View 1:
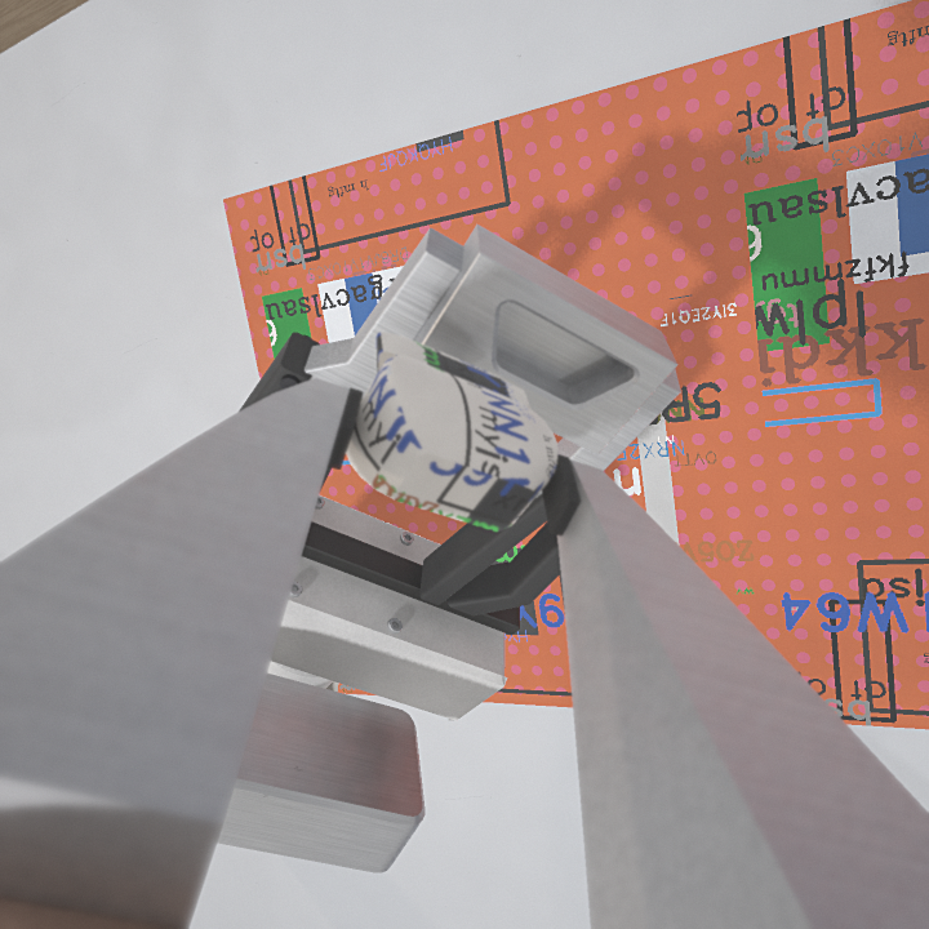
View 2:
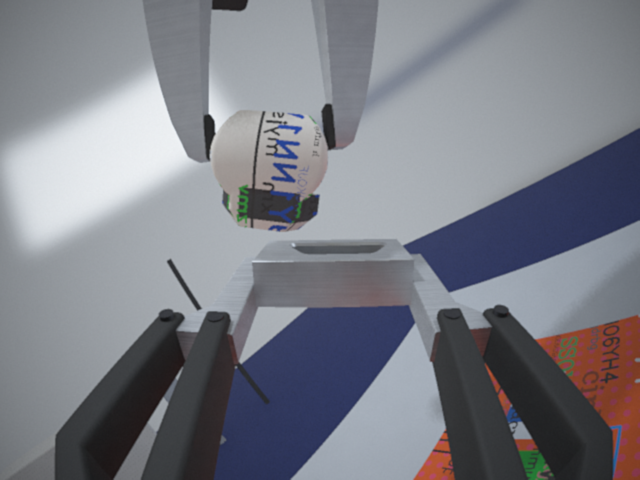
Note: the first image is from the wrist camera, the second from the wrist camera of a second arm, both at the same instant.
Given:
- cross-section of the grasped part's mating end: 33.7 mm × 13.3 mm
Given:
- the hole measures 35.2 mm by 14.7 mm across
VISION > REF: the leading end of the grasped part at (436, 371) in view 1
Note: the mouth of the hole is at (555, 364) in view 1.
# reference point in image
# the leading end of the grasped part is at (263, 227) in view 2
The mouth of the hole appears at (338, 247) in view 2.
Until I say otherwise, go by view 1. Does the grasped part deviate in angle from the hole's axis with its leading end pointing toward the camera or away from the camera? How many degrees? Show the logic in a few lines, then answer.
Leading end at (436, 371)
30 mm back along its center line: (458, 468)
If it were straight, that would be at (435, 461)
The difference has a component of 10.3 px away from the camera
At about 4.52 px/mm, that's 10.3 / 4.52 = 2.3 mm
Its back end leans asin(2.3 / 30) = 4° that way, so its leading end points toward the camera
=> 4° toward
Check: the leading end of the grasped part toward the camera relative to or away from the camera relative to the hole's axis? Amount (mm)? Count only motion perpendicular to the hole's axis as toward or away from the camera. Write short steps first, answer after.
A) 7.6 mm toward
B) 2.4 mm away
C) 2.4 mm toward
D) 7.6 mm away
View 1: leading end at (436, 371), hole at (555, 364)
View 2: leading end at (263, 227), hole at (338, 247)
Let g be the gap along the axis, d the offset away from view 1's camera, and s the offset to the right in view 1
s ≈ -25.2 mm
In view 1 it looks -4.5 mm out along the axis: 0.52 g + 0.84 d + 0.13 s = -4.5
In view 2 it looks 7.0 mm out along the axis: 0.97 g - 0.19 d + 0.16 s = 7.0
Solving: g = 9.9 mm, d = -7.6 mm
=> A
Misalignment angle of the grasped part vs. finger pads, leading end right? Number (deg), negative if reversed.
-12
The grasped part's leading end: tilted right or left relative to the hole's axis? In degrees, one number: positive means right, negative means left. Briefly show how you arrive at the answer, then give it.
Leading end at (436, 371)
30 mm back along its center line: (458, 468)
If it were straight, that would be at (435, 461)
The difference has a component of 22.0 px right
At about 5.72 px/mm, that's 22.0 / 5.72 = 3.8 mm
Its back end leans asin(3.8 / 30) = 7° that way, so its leading end points left
=> -7
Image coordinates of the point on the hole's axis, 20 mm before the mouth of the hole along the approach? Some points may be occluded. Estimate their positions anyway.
(567, 415)
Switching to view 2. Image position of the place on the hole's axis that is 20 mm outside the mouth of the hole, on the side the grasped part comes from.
(337, 191)
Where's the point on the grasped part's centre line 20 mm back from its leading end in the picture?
(270, 166)
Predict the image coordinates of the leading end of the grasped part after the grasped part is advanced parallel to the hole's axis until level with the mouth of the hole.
(265, 255)
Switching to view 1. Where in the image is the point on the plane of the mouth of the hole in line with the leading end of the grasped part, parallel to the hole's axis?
(437, 347)
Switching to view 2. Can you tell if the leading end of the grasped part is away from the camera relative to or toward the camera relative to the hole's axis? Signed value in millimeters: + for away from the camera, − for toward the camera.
-7.1
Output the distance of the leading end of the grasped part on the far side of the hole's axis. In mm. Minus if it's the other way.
-7.1
